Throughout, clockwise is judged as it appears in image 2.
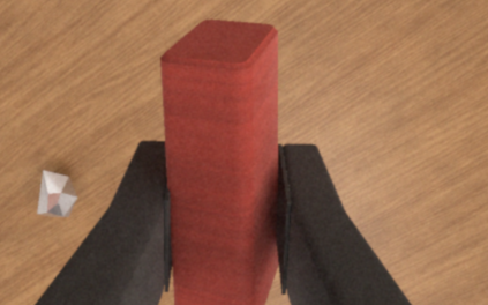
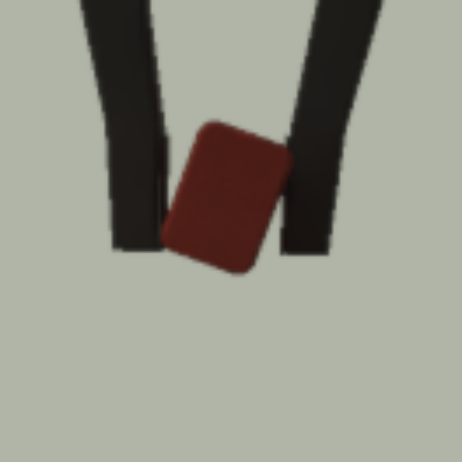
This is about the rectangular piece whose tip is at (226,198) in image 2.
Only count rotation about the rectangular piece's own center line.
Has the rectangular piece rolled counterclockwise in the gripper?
no
